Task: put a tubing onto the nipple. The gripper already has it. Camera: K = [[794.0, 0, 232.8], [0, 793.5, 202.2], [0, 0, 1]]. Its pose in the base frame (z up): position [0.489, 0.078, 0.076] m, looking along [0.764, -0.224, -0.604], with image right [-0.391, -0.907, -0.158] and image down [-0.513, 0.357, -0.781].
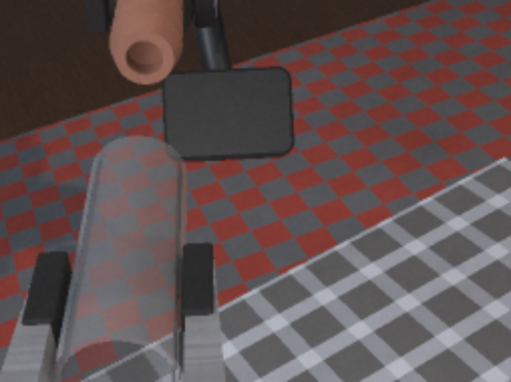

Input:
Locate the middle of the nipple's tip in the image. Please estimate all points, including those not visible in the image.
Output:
(144, 58)
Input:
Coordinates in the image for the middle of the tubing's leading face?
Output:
(139, 175)
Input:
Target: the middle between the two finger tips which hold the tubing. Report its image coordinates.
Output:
(128, 269)
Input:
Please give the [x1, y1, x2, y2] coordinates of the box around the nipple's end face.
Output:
[114, 31, 173, 84]
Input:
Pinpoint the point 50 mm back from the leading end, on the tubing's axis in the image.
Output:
(120, 360)
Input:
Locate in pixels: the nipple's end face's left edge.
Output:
(115, 54)
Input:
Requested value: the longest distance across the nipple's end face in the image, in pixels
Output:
59 px
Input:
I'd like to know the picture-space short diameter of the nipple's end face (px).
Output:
52 px
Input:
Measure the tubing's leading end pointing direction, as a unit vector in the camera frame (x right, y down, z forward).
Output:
[-0.04, -0.60, 0.80]
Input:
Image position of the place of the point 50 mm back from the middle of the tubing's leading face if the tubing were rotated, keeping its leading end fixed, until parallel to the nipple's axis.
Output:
(120, 360)
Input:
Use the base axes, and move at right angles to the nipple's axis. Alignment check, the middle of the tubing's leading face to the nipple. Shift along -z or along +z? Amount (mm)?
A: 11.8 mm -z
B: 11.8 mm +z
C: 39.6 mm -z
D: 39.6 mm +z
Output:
B
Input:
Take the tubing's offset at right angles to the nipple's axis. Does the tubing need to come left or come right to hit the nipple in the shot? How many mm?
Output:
Left, 1.7 mm
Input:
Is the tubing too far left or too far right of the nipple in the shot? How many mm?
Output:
Right, 1.7 mm
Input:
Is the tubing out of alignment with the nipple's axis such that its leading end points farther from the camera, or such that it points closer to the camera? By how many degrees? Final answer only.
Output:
0.0°
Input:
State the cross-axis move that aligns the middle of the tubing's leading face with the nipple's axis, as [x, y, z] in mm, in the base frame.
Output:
[-0.7, -2.0, 11.8]
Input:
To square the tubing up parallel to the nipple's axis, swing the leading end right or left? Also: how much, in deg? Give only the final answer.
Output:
0.0°
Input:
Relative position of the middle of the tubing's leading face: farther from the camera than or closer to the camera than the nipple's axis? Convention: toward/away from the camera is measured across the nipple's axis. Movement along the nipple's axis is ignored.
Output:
farther
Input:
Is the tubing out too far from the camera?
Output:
Yes
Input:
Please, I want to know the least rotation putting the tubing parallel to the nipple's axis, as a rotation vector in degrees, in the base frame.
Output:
[0, 0, 0]
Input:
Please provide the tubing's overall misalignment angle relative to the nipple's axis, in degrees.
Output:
0.0°
